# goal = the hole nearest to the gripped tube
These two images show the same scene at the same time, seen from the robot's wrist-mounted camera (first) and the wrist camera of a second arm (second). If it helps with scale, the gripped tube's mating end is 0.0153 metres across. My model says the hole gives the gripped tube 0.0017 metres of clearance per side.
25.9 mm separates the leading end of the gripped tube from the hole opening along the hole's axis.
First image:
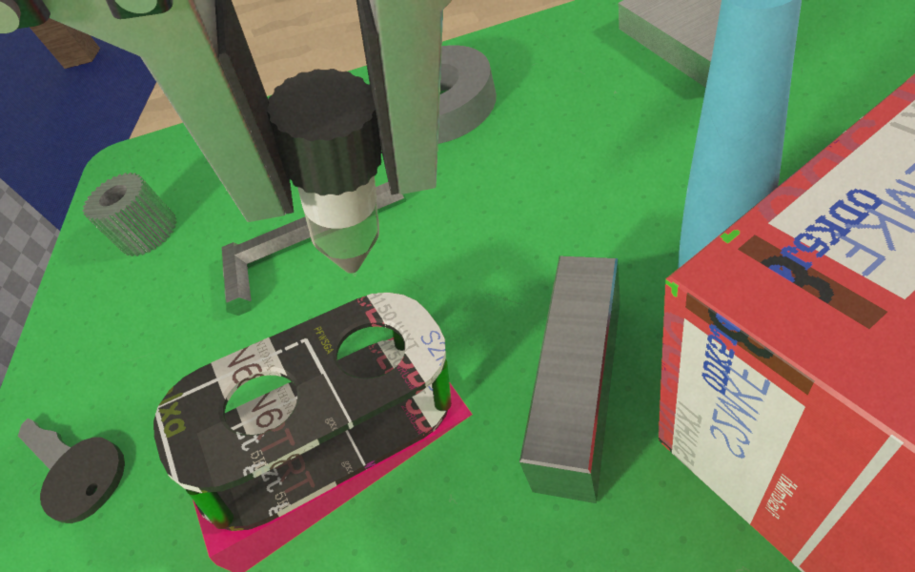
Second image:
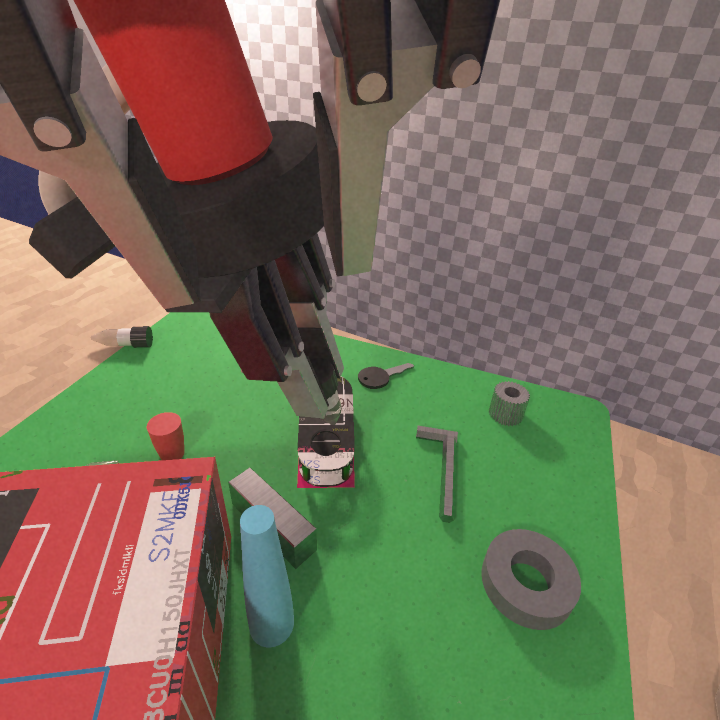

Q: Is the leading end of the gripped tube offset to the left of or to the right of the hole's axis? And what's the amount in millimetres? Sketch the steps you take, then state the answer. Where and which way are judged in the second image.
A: Tip at (333, 422), hole at (326, 442)
Gap along the axis ≈ 25.9 mm
Pushed straight in, it lands at (332, 444)
Its miss has a component of 6.9 px to the right
Scale that way ≈ 1.54 px/mm
Offset = 6.9 / 1.54 = 4.5 mm
Final answer: right, 4.5 mm

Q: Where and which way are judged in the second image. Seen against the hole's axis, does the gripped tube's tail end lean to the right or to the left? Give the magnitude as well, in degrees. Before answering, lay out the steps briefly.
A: Tip at (333, 422)
30 mm back along its center line: (323, 393)
If it were straight, that would be at (333, 393)
The difference has a component of 10.5 px to the left
At about 1.79 px/mm, that's 10.5 / 1.79 = 5.9 mm
Its tail end leans asin(5.9 / 30) = 11° that way, so its tip points to the right
Final answer: left, 11°

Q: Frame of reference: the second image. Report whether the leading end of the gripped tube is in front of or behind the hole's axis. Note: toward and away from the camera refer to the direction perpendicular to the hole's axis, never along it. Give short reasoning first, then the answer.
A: The second image: tip at (333, 422), hole at (326, 442)
The first image: tip at (351, 266), hole at (370, 347)
Let g be the gap along the axis, d the offset away from the second image's camera, and s the offset to the right in the second image
s ≈ 4.4 mm
In the second image it looks 11.9 mm out along the axis: 0.5 g + 0.86 d - 0.01 s = 11.9
In the first image it looks 20.0 mm out along the axis: 0.63 g - 0.19 d + 0.75 s = 20.0
Solving: g = 26.1 mm, d = -1.3 mm
Final answer: in front
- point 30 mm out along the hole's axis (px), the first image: (351, 267)
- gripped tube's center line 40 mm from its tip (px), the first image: (329, 143)
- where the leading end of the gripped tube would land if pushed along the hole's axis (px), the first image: (367, 334)
